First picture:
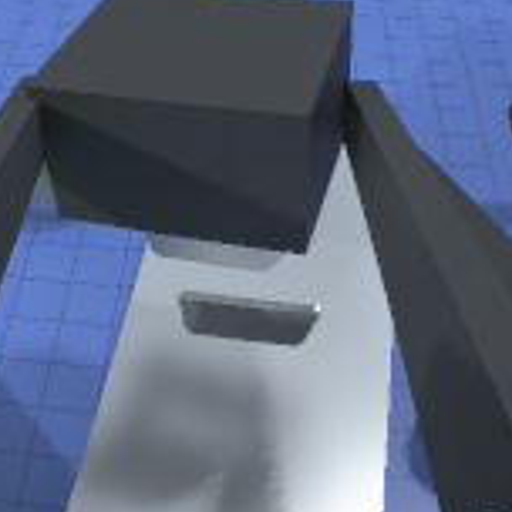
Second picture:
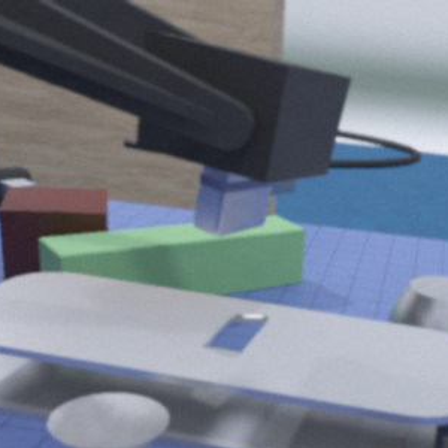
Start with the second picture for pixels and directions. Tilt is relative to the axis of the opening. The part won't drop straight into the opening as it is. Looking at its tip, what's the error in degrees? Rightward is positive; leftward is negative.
-8°
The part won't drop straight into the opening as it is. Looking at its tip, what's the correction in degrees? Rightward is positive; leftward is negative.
+8°
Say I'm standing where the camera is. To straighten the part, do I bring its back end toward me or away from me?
Toward
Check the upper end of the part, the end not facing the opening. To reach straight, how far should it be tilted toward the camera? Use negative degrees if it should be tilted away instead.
3°
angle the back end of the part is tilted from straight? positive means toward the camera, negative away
-3°
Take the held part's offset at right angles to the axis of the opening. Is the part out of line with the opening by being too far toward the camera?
No
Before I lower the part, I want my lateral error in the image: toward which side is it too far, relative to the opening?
The left.
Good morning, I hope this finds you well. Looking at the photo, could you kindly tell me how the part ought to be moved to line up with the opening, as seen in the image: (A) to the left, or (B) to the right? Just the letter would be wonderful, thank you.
B
